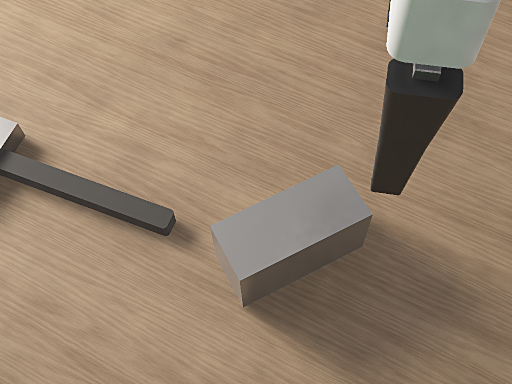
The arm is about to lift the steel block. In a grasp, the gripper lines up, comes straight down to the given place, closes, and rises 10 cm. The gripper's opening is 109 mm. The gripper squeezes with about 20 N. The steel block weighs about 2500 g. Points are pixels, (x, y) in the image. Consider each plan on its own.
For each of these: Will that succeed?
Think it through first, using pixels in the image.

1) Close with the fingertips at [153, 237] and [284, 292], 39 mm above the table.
Way in: clear.
The fingers overlap it by 21 mm from their tips.
They meet a corner or a slope.
That's too steep for friction to hold.
Answer: No

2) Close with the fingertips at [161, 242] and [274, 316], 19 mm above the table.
Way in: clear.
The fingers overlap it by 41 mm from their tips.
They meet a corner or a slope.
That's too steep for friction to hold.
Answer: No
